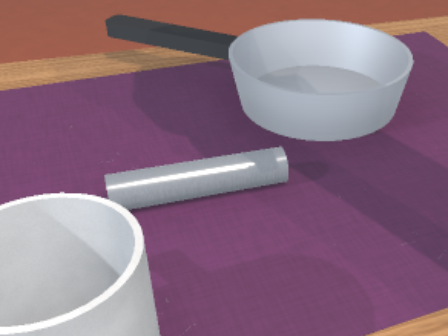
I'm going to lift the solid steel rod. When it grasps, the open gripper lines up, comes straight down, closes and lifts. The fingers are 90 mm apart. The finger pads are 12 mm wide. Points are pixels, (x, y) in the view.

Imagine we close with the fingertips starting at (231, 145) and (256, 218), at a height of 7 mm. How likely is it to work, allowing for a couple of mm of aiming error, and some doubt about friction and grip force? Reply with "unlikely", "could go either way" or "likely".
likely
